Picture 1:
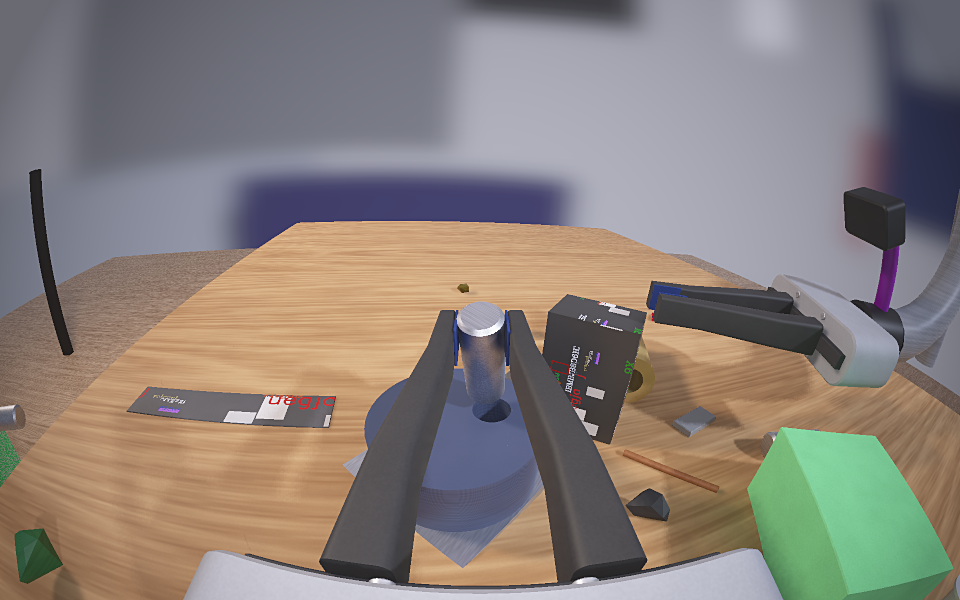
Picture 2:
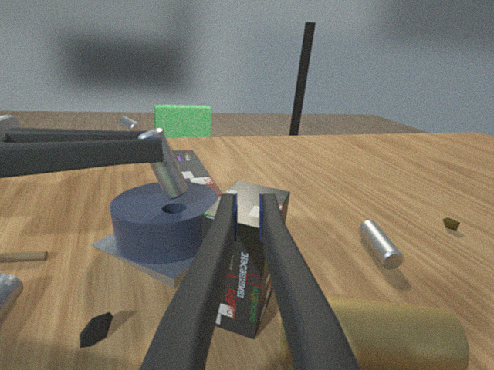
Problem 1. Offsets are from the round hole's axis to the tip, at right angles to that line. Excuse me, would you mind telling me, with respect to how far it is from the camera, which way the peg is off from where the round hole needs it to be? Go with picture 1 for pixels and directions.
Too far from the camera

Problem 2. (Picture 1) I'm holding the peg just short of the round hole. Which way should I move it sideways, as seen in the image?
Right.

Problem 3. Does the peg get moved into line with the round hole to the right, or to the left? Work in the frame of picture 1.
right

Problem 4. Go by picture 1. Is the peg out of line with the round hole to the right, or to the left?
left

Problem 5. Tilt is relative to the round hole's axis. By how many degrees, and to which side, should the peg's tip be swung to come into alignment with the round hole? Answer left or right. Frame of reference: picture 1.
2 degrees, left

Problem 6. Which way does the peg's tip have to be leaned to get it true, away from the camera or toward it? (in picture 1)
Toward
